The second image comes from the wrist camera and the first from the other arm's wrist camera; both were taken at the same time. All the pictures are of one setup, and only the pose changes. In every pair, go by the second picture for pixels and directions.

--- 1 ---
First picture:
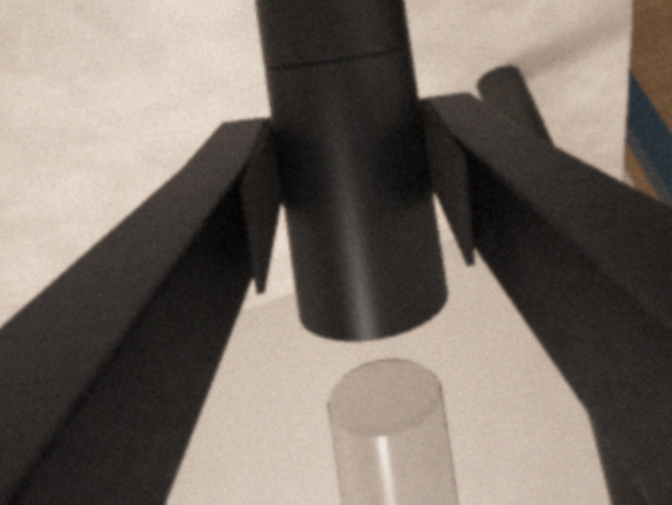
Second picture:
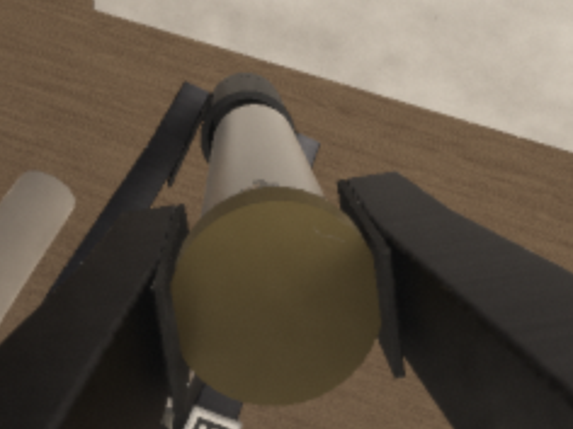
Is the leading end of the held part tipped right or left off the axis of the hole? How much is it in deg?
0°
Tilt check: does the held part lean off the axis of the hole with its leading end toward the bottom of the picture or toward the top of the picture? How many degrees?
0°
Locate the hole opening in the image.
(247, 137)
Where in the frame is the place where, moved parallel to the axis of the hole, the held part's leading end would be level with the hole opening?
(252, 132)

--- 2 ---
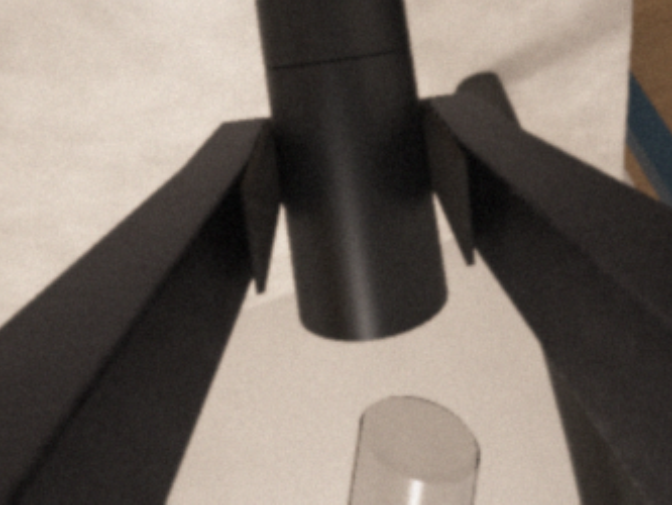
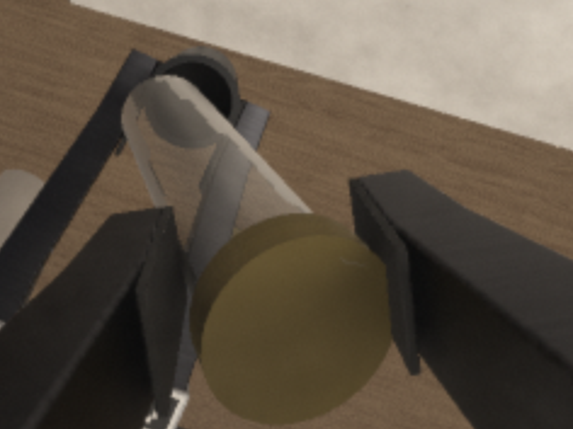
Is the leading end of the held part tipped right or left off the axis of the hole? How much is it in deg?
15° left
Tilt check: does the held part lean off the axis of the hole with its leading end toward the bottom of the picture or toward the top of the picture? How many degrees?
8° up
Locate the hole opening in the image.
(192, 101)
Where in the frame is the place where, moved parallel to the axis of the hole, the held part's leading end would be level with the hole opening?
(171, 105)

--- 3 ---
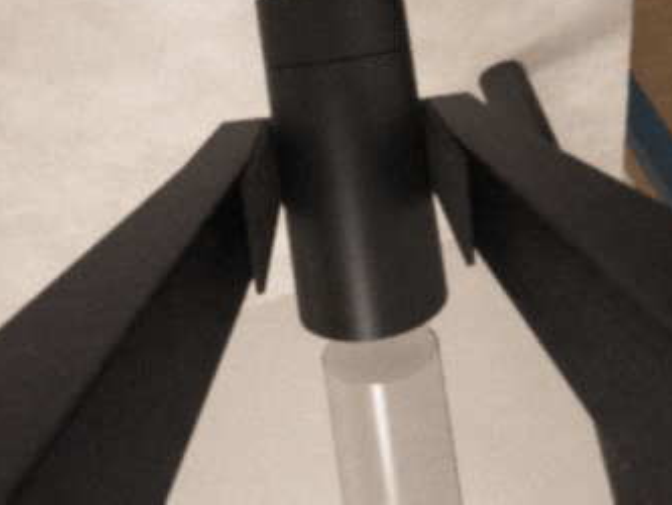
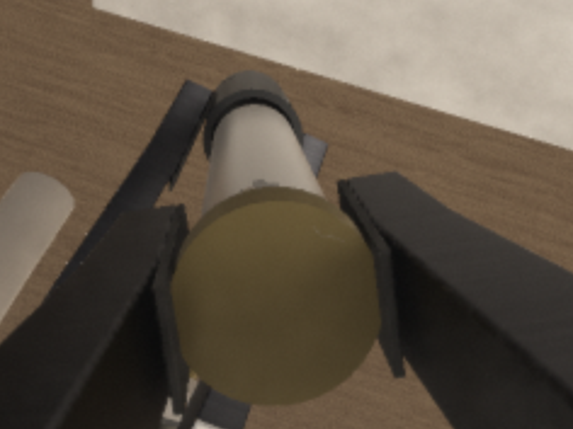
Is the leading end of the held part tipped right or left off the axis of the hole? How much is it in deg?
0°
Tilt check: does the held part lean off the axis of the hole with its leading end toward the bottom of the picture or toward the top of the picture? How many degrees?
0°
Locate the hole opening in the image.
(253, 138)
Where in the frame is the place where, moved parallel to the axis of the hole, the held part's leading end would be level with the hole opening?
(253, 138)

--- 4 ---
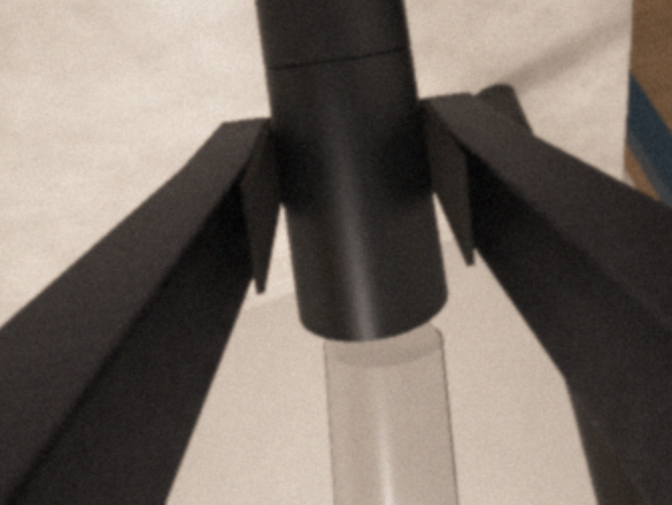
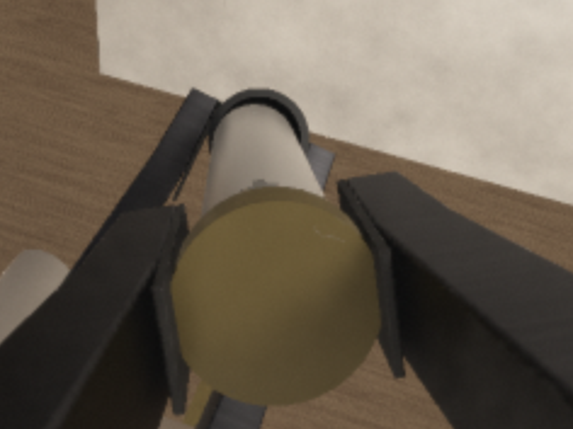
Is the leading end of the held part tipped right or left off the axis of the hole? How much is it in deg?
0°
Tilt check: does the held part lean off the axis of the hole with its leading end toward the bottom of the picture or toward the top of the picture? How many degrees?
8° up
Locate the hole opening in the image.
(259, 138)
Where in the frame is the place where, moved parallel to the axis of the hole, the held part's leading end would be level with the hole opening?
(253, 143)

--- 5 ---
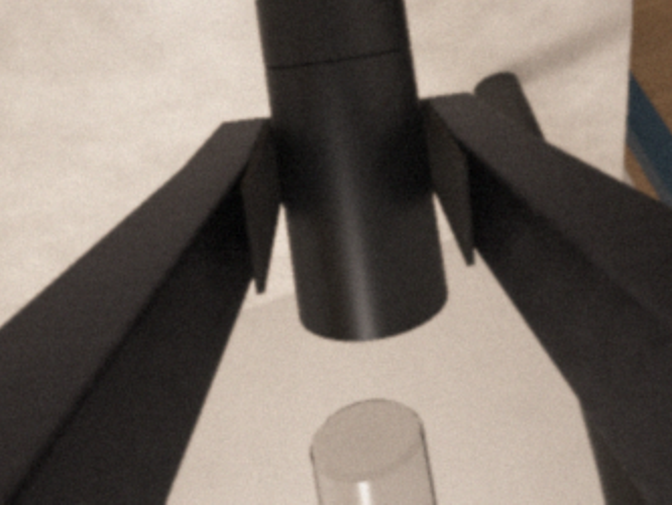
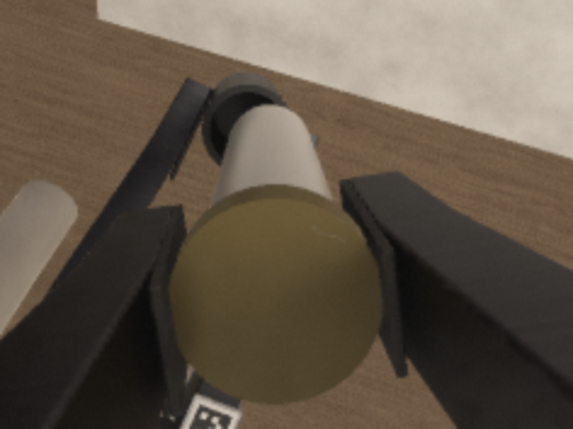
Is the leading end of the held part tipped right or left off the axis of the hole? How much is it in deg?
2° right
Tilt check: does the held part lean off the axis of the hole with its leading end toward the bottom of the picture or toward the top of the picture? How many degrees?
1° up
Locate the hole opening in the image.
(248, 130)
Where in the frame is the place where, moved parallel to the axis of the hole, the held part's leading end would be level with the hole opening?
(265, 130)

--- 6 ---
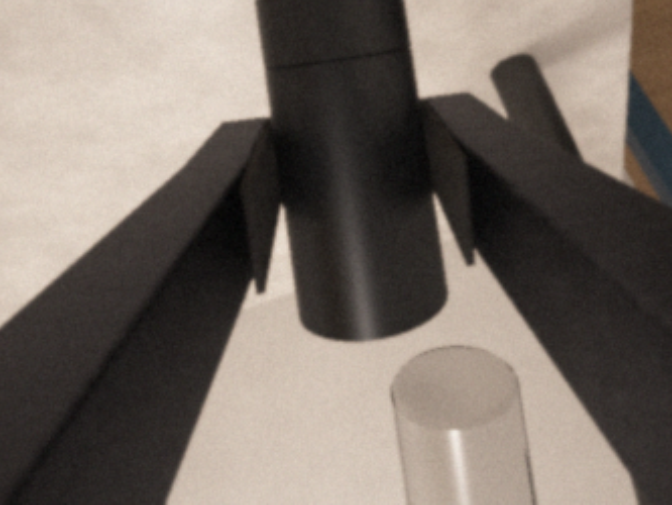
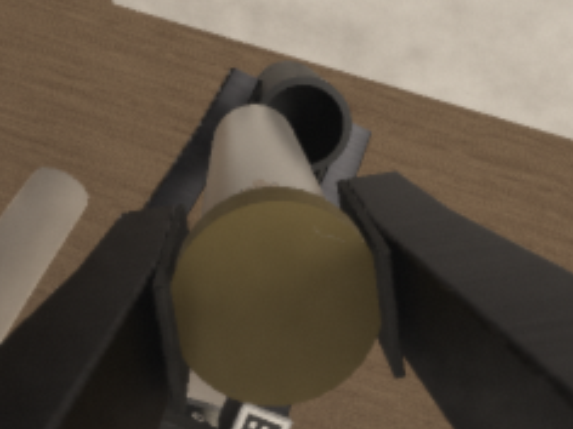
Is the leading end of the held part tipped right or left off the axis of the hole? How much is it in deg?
0°
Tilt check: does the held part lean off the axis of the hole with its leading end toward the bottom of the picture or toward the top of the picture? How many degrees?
0°
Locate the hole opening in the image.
(303, 125)
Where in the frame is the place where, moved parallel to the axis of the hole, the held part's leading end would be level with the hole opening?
(252, 136)
